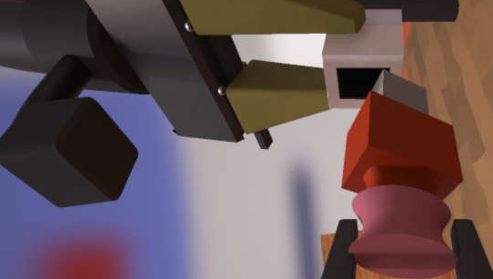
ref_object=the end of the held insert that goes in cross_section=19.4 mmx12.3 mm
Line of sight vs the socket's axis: 33°
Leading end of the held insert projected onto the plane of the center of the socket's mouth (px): [397, 77]
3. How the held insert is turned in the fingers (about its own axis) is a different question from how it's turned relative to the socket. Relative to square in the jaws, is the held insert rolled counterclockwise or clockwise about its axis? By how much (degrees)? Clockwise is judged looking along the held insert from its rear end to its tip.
Clockwise, 27°
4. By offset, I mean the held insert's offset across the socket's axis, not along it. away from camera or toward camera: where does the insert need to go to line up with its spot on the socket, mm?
away from camera, 3 mm
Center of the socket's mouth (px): [364, 84]
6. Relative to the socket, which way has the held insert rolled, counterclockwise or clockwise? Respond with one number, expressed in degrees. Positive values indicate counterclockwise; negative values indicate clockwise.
-26
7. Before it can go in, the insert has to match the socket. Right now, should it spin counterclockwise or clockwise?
counterclockwise
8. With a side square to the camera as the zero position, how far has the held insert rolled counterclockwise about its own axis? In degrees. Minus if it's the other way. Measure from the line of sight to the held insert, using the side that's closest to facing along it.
-30
